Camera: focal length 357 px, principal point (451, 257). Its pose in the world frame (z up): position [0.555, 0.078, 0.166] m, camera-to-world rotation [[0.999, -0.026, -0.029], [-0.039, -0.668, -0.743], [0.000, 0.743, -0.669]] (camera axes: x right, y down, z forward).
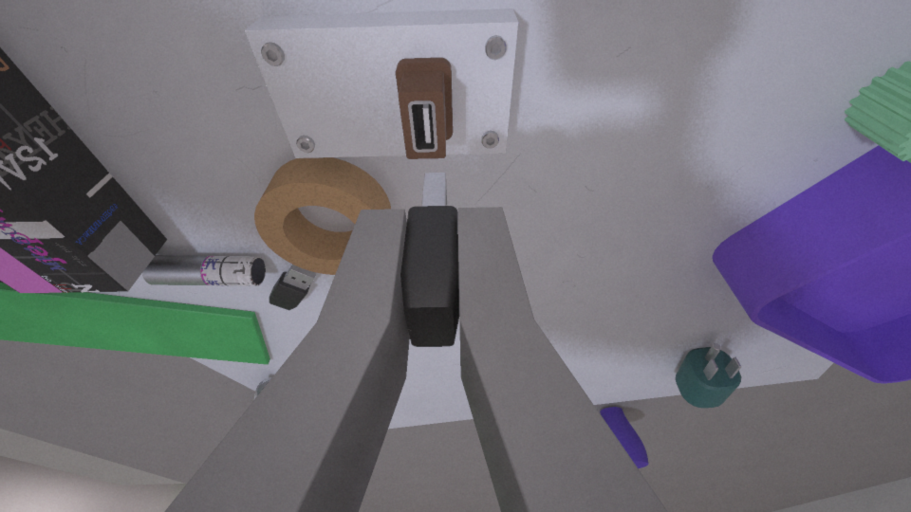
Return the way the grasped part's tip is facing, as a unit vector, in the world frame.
[0.00, 0.00, -1.00]
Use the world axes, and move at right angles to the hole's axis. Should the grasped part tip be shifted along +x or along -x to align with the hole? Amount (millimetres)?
-x, 4 mm
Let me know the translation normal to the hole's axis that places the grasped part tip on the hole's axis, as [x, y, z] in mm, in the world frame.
[-4.0, 2.4, 0.0]
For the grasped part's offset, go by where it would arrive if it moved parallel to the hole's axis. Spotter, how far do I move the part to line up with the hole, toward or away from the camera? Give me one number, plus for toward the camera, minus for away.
+2 mm
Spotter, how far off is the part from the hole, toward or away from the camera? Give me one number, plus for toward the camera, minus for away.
-2 mm
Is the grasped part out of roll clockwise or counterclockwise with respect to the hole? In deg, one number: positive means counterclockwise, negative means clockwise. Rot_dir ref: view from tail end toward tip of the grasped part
0.0
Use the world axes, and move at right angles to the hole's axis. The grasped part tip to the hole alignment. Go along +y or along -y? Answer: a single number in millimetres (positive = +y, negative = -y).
2
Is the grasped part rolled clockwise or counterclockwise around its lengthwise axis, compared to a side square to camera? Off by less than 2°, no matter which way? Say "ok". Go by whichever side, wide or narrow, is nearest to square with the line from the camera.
counterclockwise
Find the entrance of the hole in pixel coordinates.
(423, 127)
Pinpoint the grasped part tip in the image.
(436, 195)
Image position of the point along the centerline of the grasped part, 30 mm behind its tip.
(431, 310)
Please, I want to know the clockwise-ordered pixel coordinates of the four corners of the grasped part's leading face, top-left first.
(424, 172), (445, 171), (447, 215), (428, 216)
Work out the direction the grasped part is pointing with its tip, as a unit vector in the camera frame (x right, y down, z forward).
[0.00, -0.74, 0.67]
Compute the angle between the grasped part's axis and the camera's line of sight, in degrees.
38.1°
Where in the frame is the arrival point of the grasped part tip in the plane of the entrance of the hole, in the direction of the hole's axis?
(439, 135)
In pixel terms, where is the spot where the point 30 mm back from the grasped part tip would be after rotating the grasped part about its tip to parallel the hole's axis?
(431, 310)
